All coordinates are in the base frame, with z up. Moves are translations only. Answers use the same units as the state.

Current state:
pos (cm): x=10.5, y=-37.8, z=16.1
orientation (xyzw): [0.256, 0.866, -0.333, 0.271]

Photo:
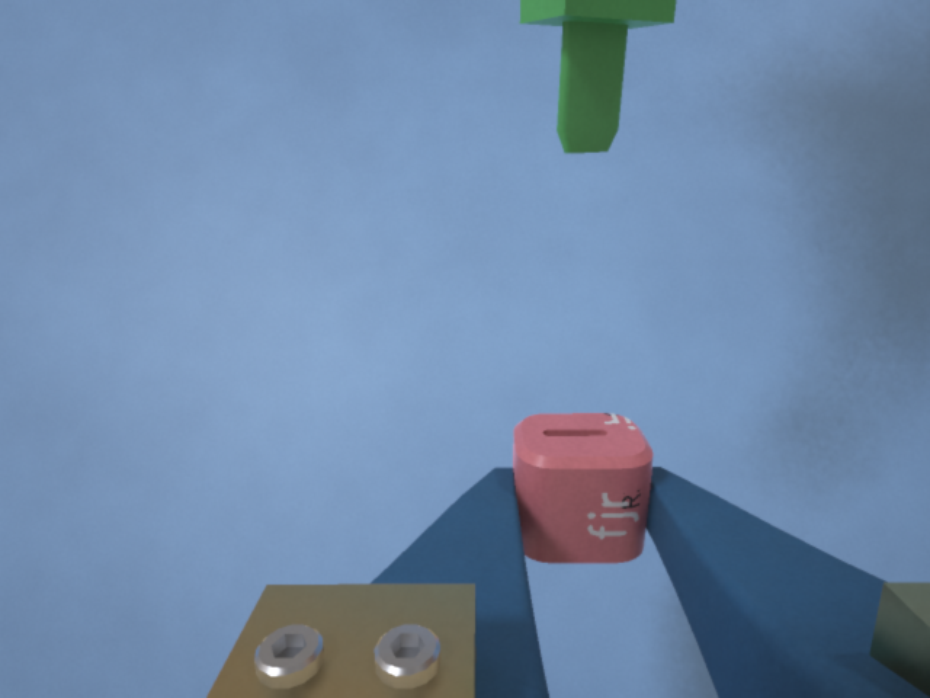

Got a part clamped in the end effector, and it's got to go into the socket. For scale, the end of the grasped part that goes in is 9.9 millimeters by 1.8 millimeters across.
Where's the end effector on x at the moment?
10.5
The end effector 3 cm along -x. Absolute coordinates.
x=7.5, y=-37.8, z=16.1
